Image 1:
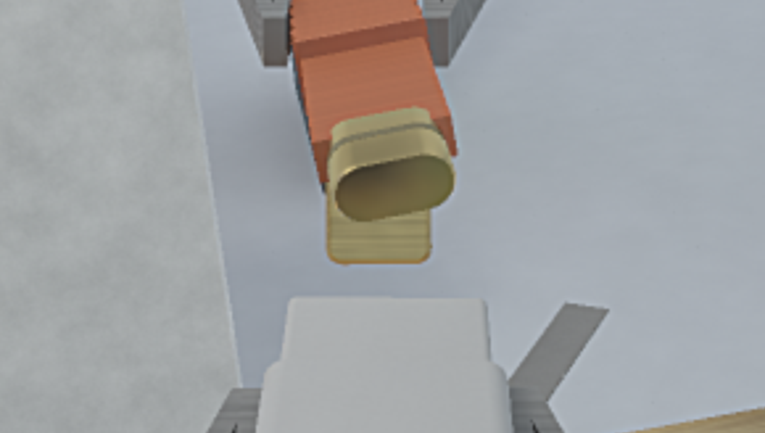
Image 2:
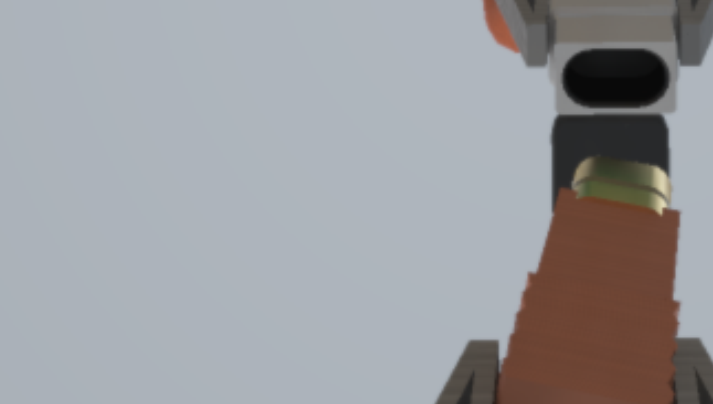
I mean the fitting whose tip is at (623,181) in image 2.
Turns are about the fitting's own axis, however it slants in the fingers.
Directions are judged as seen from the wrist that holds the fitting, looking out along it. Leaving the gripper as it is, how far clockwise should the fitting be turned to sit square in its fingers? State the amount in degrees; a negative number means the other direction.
-9
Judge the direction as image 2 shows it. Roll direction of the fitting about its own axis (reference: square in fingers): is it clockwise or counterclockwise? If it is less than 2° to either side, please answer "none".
Clockwise
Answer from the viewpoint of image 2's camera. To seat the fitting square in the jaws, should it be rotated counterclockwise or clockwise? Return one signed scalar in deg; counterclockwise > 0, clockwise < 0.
9
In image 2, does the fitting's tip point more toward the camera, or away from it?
Away
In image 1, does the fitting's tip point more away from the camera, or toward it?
Toward
